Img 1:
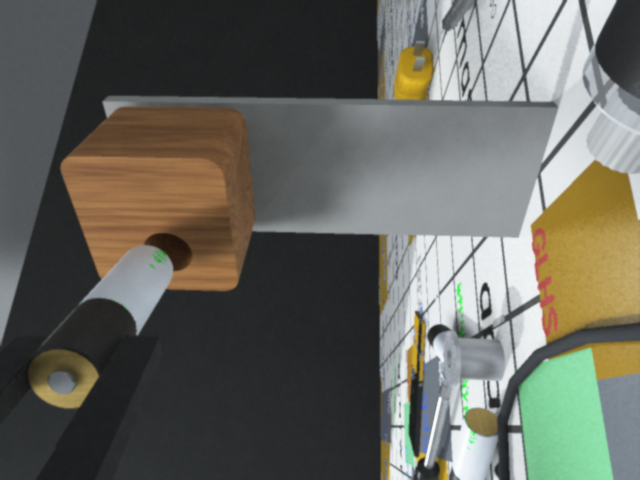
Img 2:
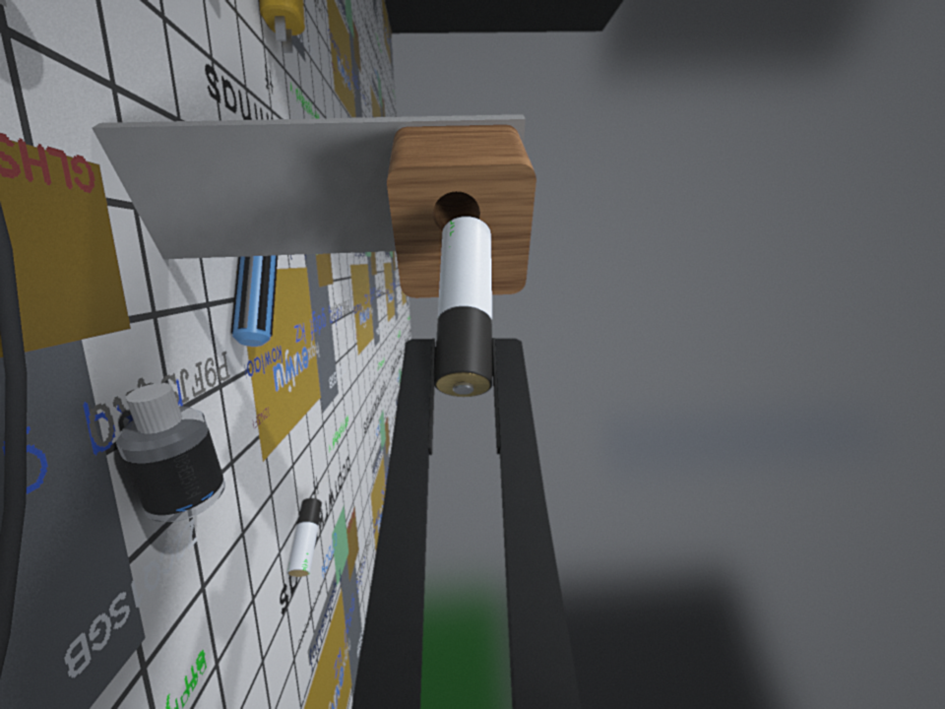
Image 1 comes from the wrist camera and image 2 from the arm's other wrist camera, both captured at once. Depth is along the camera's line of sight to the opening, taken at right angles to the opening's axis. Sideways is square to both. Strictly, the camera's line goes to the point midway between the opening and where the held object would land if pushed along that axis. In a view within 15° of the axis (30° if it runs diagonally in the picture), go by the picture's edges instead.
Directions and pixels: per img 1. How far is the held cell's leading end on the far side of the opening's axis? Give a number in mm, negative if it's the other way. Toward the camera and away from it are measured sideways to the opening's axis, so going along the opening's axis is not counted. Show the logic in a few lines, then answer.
Img 1: tip at [147, 268], opening at [168, 252]
Img 2: tip at [466, 234], opening at [456, 214]
Let g be the gap along the axis, d the offset away from img 1's camera, and s the offset to the right in img 1
s ≈ -3.0 mm
In img 1 it looks 6.2 mm out along the axis: 0.68 g + 0.73 d + 0.01 s = 6.2
In img 2 it looks 5.9 mm out along the axis: 0.45 g - 0.73 d - 0.51 s = 5.9
Solving: g = 9.4 mm, d = -0.2 mm
Answer: -0.2
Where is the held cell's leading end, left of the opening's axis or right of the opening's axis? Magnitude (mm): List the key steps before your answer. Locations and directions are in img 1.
Tip at [147, 268], opening at [168, 252]
Gap along the axis ≈ 9.4 mm
Pushed straight in, it lands at [158, 247]
Its miss has a component of 10.5 px left
Scale that way ≈ 3.47 px/mm
Offset = 10.5 / 3.47 = 3.0 mm
Answer: Left, 3.0 mm
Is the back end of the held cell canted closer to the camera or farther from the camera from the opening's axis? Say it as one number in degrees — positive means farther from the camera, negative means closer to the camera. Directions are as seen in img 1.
-16
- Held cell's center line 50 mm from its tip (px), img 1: [64, 379]
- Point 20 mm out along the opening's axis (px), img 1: [145, 299]
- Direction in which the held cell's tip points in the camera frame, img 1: [-0.03, -0.35, 0.94]
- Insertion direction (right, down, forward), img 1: [0.05, -0.59, 0.80]
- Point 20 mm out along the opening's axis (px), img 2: [459, 248]
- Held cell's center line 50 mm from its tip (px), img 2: [463, 385]
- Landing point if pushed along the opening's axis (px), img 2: [464, 219]
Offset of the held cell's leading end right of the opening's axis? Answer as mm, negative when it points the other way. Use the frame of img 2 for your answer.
2.3
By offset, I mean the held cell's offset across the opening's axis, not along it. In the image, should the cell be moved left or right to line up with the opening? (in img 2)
Left
